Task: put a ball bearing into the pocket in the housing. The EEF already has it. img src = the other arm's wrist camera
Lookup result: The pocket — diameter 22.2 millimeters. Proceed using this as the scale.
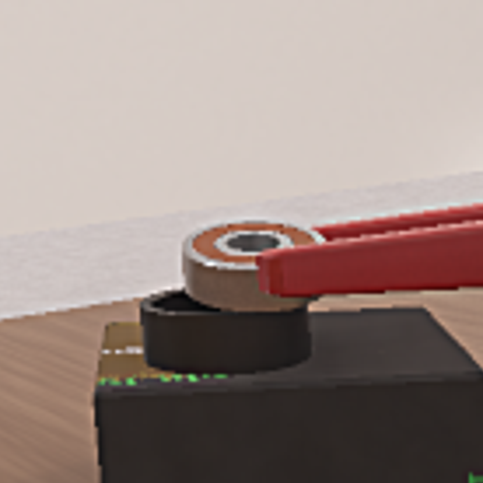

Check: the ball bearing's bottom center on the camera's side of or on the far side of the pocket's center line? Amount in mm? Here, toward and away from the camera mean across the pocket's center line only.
Can't tell exactly from this view: somewhere between 6.0 mm to the camera's side and 6.0 mm to the far side. A closer look or another angle would help.
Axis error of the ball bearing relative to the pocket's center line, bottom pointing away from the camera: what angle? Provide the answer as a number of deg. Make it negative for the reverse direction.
11
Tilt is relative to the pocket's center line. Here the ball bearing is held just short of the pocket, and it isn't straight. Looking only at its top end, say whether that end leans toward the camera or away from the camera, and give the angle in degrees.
Toward the camera, 11°
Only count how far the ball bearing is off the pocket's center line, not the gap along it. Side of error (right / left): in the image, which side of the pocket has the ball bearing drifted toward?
Right
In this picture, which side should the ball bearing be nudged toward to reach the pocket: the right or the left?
It should be nudged toward the left.
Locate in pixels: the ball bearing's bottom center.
[255, 284]
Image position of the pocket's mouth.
[222, 298]
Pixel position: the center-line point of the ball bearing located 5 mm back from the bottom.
[254, 253]
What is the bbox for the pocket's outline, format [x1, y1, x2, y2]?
[151, 285, 294, 313]
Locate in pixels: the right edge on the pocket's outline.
[294, 294]
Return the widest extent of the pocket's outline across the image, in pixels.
144
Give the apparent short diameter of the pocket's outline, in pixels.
27
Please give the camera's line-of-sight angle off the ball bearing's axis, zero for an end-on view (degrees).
69
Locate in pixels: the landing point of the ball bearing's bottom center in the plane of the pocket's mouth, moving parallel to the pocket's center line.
[257, 299]
